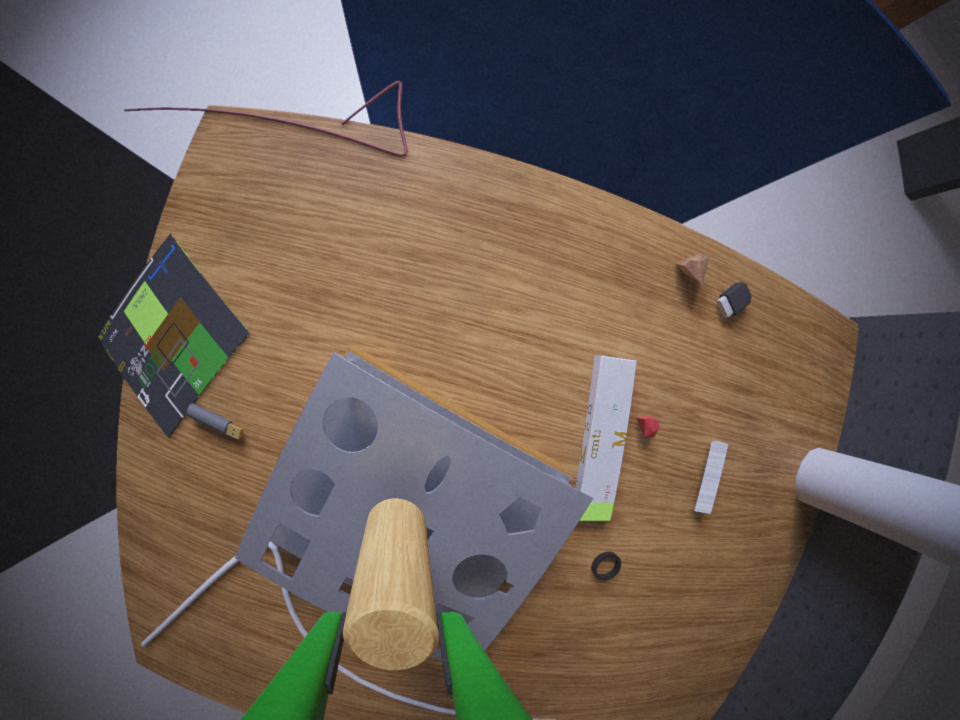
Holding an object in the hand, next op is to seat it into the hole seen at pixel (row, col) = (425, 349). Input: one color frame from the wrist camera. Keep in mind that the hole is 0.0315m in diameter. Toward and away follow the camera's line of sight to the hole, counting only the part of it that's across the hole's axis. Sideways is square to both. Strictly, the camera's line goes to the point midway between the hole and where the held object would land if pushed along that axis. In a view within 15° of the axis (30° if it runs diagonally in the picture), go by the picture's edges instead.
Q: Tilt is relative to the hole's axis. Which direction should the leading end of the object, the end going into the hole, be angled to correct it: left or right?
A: right
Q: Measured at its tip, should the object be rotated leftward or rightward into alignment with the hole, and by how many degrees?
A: Rightward, 2°
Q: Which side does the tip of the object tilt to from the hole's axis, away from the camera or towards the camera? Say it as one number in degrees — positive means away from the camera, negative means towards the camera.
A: 1
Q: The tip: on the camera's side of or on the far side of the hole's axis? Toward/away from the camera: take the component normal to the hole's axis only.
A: Far side
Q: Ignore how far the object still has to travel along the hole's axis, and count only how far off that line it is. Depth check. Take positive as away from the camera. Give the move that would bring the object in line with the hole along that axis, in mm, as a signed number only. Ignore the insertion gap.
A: -29.8
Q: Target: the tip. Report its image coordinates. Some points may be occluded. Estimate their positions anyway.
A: (396, 524)
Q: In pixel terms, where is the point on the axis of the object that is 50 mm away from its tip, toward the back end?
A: (393, 573)
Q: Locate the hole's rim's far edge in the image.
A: (339, 449)
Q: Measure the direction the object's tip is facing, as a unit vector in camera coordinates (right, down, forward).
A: [-0.16, -0.03, 0.99]
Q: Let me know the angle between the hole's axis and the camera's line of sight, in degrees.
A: 16 degrees
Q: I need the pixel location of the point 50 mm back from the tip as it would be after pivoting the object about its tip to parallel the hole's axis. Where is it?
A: (388, 573)
